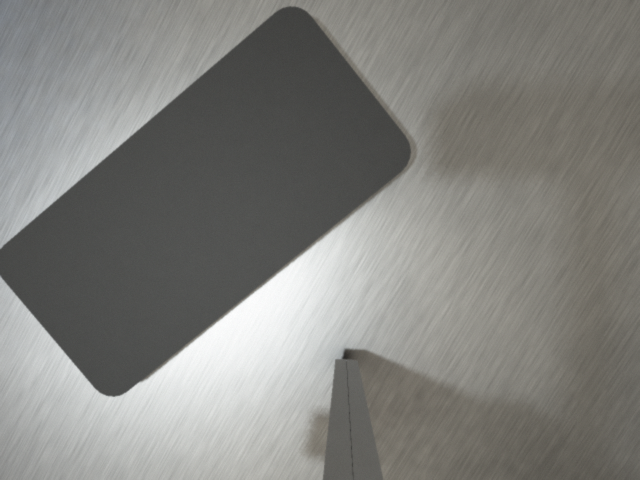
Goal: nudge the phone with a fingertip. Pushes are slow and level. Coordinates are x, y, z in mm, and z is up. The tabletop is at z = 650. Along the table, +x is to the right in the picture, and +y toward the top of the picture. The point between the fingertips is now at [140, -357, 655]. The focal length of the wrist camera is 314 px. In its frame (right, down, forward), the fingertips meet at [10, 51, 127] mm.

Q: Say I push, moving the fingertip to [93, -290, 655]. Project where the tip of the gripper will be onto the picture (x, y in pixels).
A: [227, 200]

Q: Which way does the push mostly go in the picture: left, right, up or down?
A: up

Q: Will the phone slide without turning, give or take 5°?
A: No
